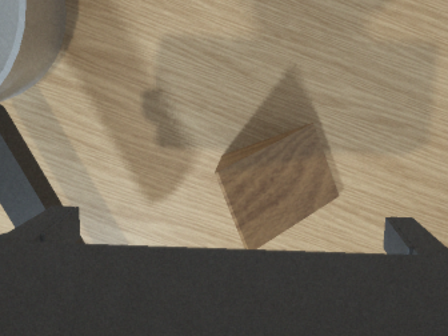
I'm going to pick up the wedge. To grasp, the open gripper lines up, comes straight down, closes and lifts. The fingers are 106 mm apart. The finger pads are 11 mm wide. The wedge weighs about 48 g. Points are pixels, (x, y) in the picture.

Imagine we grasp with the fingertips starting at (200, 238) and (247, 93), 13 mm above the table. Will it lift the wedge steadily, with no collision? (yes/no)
no
